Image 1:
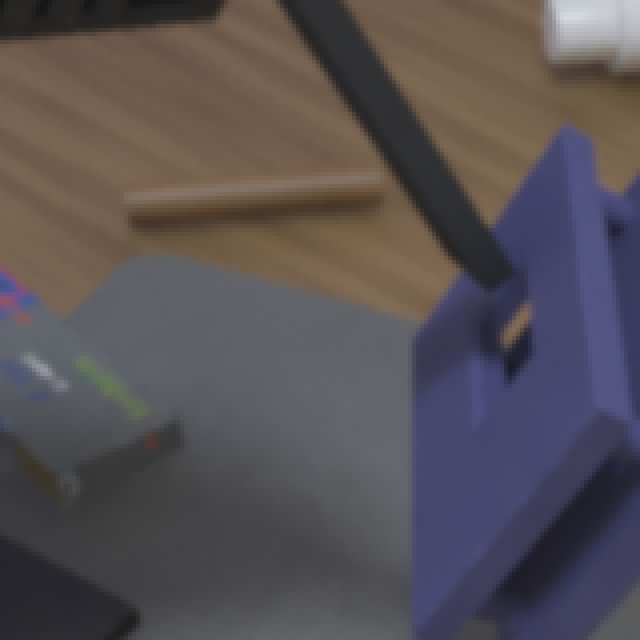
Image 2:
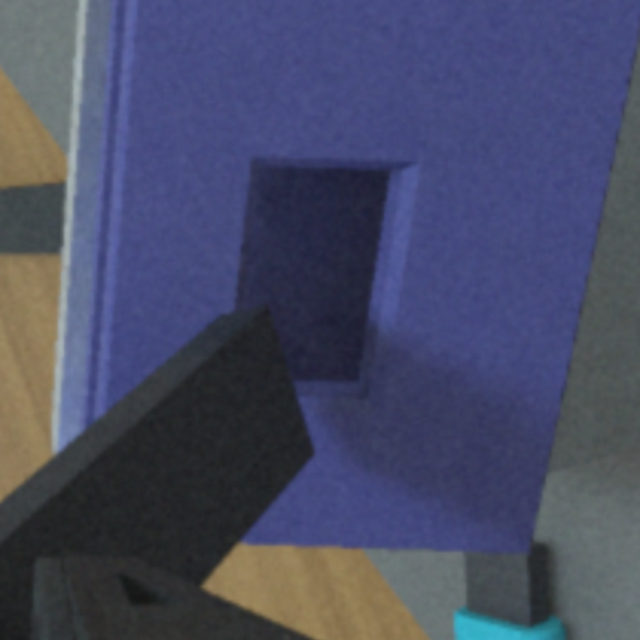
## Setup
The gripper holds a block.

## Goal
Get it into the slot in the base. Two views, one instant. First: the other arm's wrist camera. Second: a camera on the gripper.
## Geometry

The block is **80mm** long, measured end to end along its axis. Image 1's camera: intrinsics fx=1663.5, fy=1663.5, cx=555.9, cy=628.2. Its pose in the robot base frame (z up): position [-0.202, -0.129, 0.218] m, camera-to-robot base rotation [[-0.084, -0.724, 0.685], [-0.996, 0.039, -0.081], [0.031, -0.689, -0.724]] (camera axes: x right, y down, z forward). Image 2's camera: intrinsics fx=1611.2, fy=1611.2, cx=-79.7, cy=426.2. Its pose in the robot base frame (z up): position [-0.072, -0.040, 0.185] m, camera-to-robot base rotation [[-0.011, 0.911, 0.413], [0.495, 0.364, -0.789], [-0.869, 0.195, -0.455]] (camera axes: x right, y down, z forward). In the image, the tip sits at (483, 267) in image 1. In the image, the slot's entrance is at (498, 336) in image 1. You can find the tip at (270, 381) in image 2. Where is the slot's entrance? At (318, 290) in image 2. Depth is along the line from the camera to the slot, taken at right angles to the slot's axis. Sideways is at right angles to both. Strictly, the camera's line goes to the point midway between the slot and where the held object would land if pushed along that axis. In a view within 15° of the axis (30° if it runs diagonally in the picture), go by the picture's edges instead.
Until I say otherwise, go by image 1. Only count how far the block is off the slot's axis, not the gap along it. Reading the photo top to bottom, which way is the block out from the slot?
Toward the top
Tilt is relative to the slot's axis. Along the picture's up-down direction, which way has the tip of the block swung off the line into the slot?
Downward
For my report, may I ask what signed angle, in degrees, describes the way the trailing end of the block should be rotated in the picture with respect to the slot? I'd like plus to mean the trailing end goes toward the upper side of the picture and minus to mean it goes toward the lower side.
-25.8°
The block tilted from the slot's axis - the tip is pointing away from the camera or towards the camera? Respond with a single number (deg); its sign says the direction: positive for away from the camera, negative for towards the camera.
15.4
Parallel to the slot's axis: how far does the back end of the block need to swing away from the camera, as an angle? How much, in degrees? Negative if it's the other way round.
15.4
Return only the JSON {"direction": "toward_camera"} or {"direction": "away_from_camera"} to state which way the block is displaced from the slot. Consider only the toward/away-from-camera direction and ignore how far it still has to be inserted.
{"direction": "away_from_camera"}
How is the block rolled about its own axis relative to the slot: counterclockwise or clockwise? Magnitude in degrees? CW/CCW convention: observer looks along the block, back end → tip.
24.9° counterclockwise
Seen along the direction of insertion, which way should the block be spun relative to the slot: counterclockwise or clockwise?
It should be spun clockwise.
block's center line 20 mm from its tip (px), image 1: (404, 147)
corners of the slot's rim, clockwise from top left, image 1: (520, 254), (528, 354), (476, 421), (472, 320)
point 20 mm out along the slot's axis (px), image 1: (363, 271)
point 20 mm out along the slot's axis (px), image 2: (368, 381)
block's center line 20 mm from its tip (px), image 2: (181, 470)
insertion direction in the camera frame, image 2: [0.03, -0.43, 0.90]
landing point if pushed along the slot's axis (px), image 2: (261, 361)
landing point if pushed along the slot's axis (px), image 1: (513, 282)
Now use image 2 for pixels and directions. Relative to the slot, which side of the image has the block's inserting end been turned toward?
Right
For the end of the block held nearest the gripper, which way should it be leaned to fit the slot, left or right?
right
